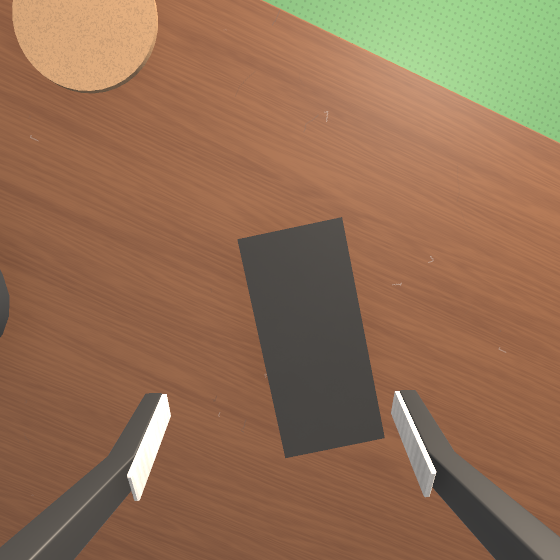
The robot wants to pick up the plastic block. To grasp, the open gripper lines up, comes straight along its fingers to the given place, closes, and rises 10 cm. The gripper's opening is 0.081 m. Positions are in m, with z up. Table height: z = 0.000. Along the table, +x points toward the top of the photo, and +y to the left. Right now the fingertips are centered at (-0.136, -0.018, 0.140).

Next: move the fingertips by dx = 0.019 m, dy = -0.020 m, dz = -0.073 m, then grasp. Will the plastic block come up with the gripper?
Yes

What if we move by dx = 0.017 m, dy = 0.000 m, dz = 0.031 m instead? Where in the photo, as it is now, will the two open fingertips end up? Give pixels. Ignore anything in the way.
(128, 394) and (433, 390)

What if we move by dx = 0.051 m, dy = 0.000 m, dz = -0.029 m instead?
(187, 260) and (373, 258)

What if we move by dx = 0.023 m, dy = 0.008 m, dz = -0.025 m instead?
(168, 326) and (356, 324)

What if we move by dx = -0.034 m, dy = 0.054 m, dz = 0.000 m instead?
(25, 494) and (243, 491)

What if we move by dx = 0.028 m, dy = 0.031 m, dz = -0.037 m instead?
(128, 309) and (301, 307)

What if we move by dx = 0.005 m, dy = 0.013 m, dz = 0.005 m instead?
(126, 398) and (359, 395)

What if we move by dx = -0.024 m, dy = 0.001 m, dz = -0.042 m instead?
(196, 412) and (360, 410)

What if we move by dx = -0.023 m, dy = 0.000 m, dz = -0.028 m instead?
(190, 425) and (370, 423)
